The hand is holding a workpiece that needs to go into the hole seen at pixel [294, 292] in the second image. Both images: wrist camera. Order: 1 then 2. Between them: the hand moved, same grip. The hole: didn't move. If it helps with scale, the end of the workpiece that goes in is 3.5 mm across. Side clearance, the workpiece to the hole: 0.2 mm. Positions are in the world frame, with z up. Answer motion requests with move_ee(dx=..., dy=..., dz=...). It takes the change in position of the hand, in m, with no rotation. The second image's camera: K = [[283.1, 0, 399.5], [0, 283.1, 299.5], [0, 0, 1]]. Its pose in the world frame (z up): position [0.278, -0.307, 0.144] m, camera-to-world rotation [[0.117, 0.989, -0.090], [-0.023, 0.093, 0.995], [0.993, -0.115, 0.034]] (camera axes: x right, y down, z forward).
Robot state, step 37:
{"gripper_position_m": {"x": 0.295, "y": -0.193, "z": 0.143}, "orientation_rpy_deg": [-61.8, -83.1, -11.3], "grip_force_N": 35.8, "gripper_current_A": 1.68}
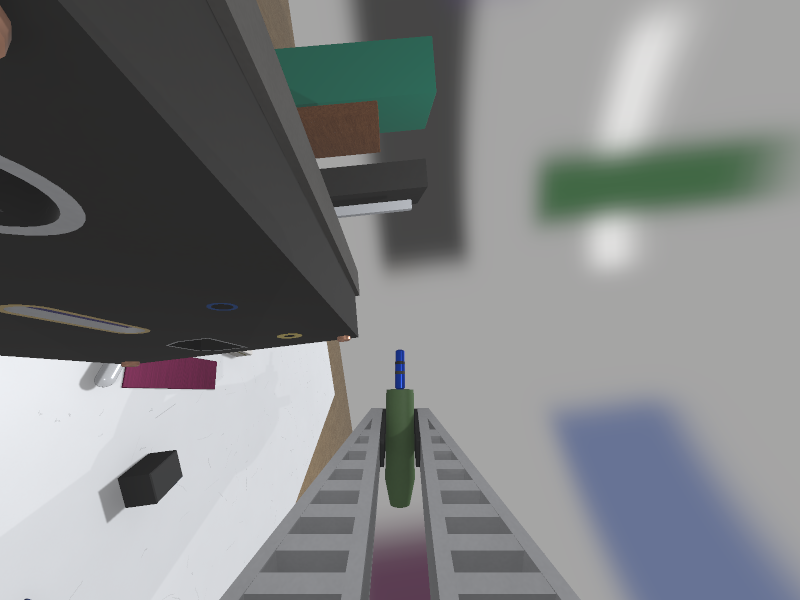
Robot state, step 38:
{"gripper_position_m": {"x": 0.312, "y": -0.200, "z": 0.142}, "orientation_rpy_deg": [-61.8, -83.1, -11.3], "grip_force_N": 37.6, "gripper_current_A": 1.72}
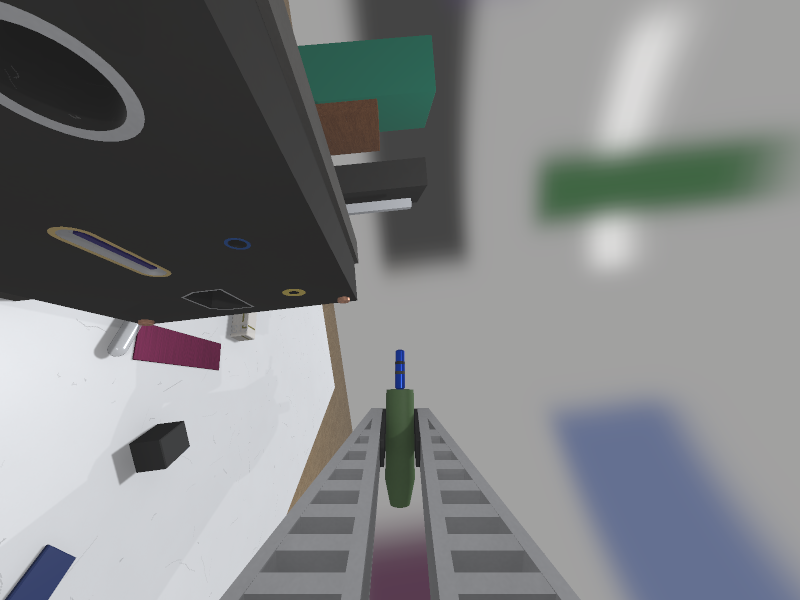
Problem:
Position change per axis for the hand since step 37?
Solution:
{"x": 0.017, "y": -0.007, "z": -0.001}
